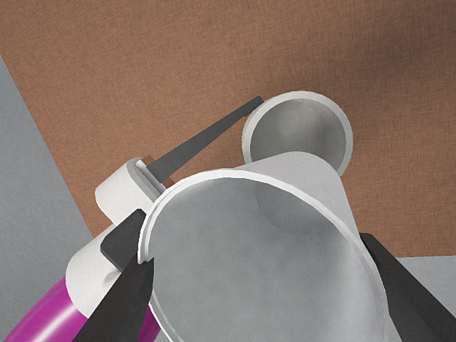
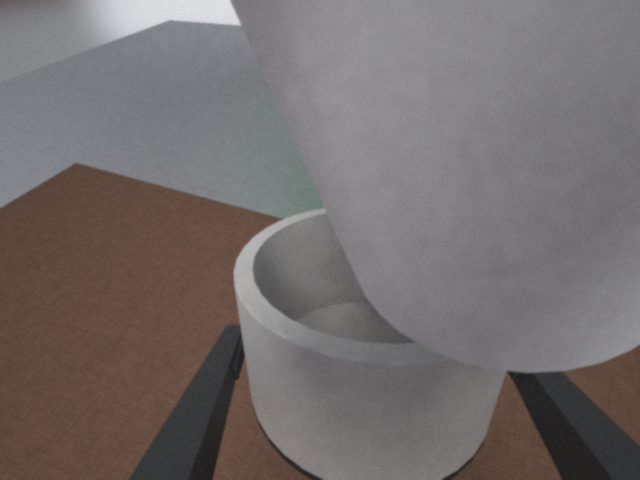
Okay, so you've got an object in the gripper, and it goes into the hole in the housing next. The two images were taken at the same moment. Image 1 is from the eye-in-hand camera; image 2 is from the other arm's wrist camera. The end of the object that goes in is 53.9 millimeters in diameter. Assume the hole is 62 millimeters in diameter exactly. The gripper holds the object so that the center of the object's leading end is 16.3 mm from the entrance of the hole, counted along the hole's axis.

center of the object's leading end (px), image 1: (296, 194)
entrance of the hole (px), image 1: (297, 147)
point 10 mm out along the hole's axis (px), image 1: (301, 150)
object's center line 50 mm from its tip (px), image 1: (277, 228)
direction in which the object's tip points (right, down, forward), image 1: [0.41, -0.21, 0.89]
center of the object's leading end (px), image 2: (492, 233)
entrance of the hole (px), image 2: (374, 257)
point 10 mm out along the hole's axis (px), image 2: (376, 221)
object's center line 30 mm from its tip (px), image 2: (509, 75)
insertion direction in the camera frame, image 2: [0.01, 0.88, 0.47]
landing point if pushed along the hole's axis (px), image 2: (475, 302)
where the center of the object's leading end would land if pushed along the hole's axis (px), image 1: (290, 187)
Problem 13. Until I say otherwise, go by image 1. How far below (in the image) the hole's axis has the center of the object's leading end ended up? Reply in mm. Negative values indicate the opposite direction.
+26.7
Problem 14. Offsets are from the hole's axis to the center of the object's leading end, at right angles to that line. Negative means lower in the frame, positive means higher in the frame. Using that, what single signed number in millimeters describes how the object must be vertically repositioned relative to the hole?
+26.7 mm
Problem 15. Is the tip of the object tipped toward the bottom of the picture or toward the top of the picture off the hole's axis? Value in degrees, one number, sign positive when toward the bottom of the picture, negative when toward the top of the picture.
0.0
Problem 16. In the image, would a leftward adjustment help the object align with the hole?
No
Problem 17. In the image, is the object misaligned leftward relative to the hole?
Yes
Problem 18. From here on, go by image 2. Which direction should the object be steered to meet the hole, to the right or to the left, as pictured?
It should be steered to the left.
